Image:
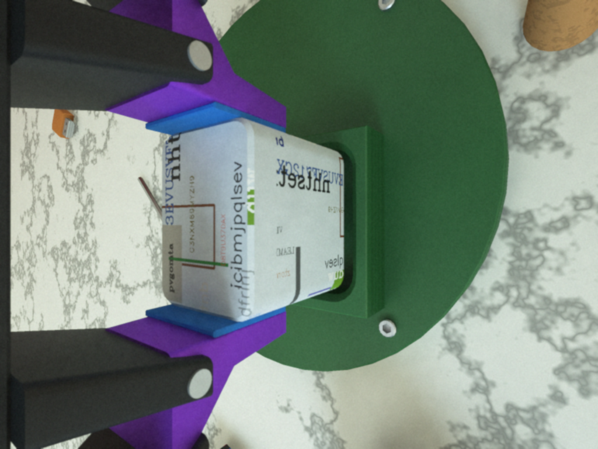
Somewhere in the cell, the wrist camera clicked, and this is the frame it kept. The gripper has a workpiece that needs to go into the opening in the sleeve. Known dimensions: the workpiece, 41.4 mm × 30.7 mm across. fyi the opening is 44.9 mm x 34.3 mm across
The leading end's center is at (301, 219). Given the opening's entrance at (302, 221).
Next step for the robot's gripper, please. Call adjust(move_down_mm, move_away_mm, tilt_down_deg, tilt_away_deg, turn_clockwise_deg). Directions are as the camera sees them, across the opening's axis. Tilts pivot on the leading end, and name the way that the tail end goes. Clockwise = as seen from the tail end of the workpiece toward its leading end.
adjust(0.7, 1.1, 0, 0, 0)
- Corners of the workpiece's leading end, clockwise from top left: (267, 162), (342, 152), (342, 287), (267, 277)
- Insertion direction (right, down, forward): [0.58, 0.00, 0.81]
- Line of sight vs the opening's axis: 35°
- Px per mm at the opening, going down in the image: 3.1
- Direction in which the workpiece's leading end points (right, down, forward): [0.58, 0.00, 0.82]
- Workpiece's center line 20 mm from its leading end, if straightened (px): (259, 219)
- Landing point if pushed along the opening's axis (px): (304, 219)
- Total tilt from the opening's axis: 0°
